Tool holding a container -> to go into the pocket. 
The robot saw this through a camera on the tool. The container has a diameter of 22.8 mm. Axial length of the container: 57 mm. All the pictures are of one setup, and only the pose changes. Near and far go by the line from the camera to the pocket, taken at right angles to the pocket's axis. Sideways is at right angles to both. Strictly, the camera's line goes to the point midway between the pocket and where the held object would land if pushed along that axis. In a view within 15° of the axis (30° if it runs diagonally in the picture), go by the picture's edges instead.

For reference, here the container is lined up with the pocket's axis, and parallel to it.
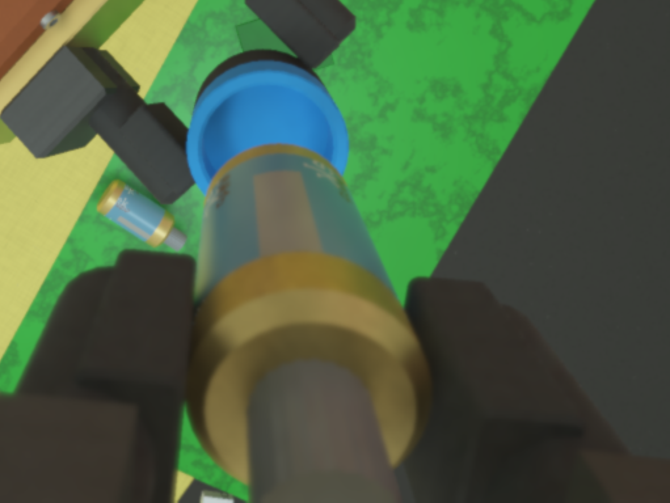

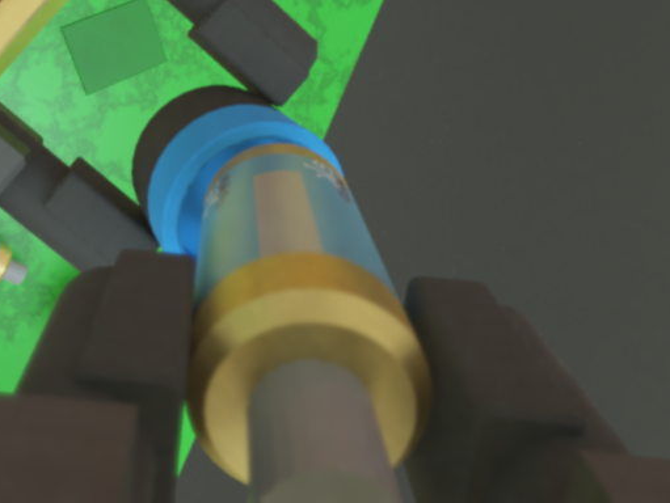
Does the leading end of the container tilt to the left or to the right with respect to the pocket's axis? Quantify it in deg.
right, 14°
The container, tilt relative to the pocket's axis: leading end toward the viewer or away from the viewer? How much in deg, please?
away, 14°
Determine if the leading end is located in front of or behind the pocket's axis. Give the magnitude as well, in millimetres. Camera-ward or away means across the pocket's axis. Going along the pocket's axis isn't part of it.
in front, 1 mm

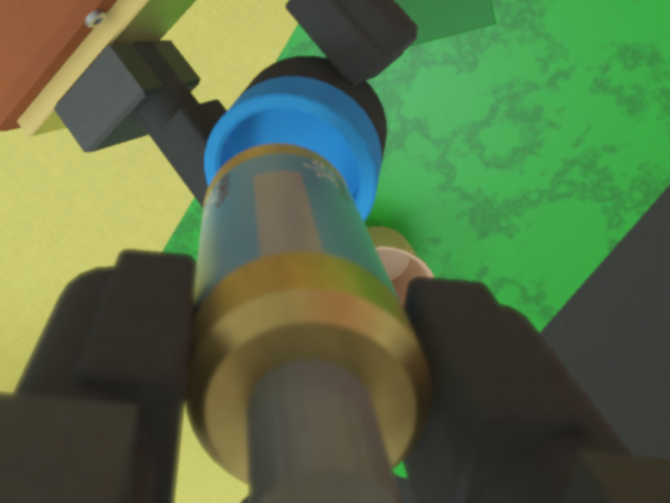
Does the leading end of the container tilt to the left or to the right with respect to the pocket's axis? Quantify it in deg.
left, 13°
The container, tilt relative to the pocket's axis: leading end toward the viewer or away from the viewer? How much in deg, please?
away, 12°
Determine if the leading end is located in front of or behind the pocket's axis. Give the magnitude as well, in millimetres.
in front, 4 mm

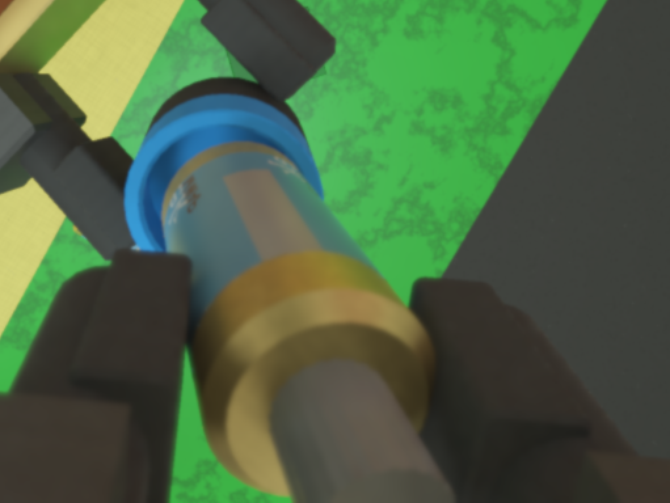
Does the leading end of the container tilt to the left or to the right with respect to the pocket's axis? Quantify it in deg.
left, 11°
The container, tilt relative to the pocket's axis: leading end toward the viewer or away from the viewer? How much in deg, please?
toward, 1°
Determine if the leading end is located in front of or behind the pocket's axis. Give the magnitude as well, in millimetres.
in front, 1 mm

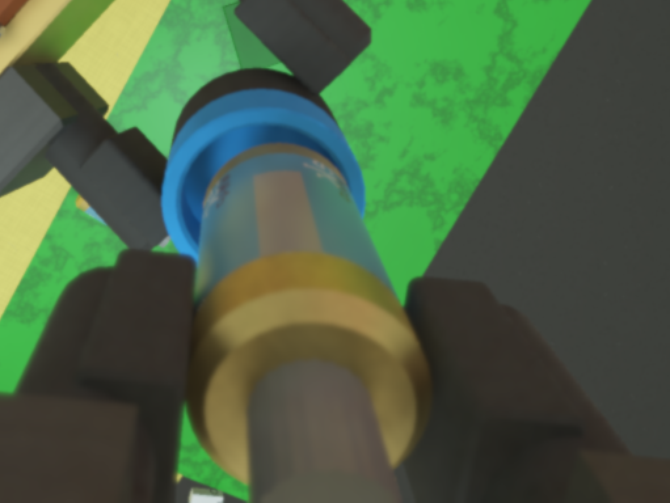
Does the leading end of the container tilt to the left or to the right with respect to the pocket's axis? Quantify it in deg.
right, 1°
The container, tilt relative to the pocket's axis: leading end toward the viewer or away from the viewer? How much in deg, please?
away, 3°
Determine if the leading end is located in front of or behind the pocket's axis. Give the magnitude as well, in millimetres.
behind, 1 mm

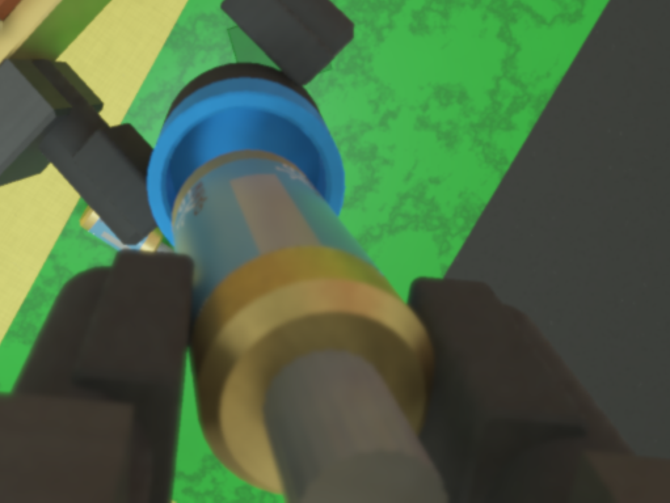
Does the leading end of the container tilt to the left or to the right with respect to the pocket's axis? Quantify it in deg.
left, 8°
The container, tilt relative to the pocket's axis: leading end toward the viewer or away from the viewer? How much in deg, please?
away, 2°
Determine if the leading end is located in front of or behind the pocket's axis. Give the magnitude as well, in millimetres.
behind, 3 mm

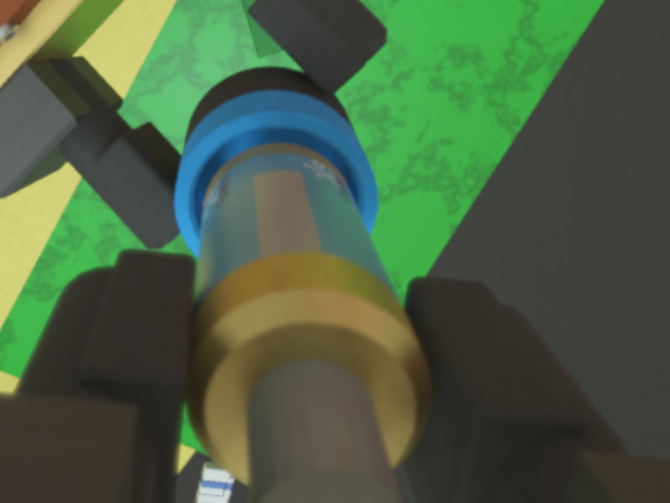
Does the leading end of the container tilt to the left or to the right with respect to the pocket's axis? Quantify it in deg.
left, 1°
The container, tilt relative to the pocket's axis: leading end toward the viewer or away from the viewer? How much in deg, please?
away, 5°
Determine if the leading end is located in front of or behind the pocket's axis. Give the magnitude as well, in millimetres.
0 mm

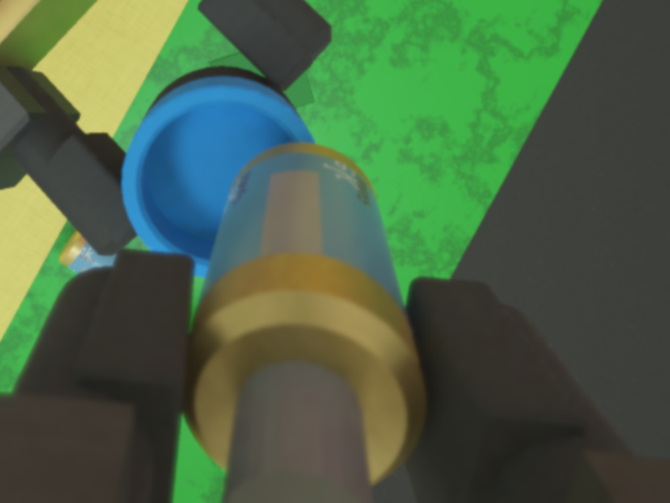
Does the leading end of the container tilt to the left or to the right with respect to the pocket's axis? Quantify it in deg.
right, 8°
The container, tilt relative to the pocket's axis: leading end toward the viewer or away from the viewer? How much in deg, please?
toward, 3°
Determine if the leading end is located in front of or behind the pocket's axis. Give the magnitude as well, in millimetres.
behind, 5 mm
